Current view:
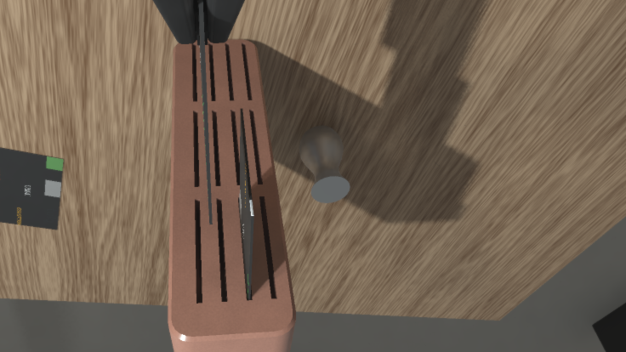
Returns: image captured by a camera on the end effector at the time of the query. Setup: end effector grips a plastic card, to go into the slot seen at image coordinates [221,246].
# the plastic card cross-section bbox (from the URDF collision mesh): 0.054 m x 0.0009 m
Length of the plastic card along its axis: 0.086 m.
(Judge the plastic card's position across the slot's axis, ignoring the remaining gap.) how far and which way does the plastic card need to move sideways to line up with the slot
3.8 mm right

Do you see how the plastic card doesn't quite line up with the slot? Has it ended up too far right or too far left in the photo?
It's ended up too far left.

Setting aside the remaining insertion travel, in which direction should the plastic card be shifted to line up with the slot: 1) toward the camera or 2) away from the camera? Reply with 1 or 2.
2

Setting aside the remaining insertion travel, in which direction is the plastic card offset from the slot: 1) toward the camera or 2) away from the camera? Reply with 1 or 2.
1
